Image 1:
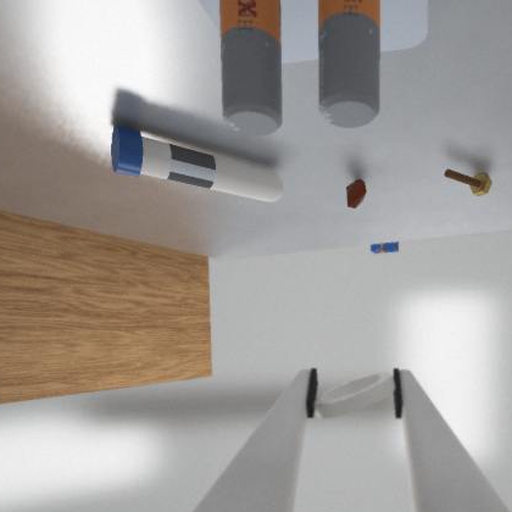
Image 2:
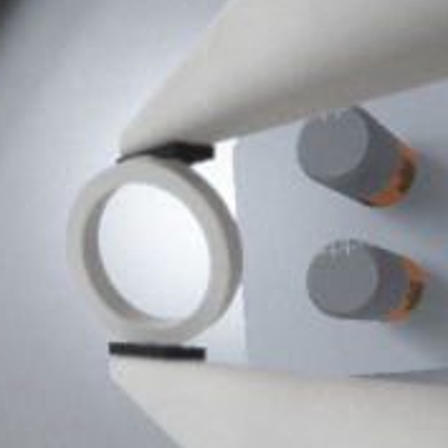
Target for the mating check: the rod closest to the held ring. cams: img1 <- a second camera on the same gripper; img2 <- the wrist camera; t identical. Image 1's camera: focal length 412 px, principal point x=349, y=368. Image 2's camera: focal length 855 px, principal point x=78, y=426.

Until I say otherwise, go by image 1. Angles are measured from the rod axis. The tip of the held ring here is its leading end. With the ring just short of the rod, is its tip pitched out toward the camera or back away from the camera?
Out toward the camera
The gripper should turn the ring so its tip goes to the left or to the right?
So the tip goes to the right.
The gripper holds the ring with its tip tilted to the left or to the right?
The tip is tilted to the left.
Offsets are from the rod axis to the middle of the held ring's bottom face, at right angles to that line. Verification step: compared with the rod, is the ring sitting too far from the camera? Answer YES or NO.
YES
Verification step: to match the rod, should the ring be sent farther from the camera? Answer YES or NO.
NO
